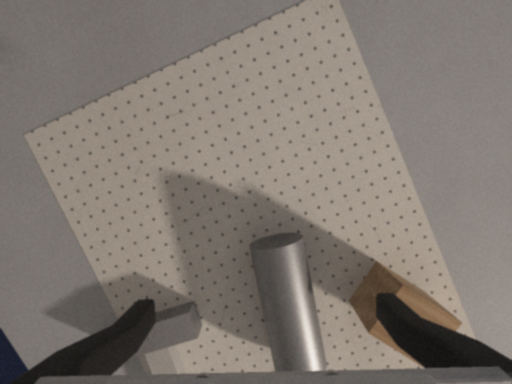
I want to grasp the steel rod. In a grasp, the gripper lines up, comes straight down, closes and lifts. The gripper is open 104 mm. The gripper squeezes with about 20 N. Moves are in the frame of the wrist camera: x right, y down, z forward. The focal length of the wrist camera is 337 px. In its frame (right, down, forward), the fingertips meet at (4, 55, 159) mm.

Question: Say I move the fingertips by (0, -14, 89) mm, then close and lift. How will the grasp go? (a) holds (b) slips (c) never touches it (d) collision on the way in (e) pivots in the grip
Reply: b

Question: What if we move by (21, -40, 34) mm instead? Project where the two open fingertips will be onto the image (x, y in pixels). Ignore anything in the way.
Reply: (209, 220) and (392, 215)

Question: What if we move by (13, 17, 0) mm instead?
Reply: (182, 347) and (403, 342)

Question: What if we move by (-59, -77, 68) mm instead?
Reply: (98, 162) and (252, 157)
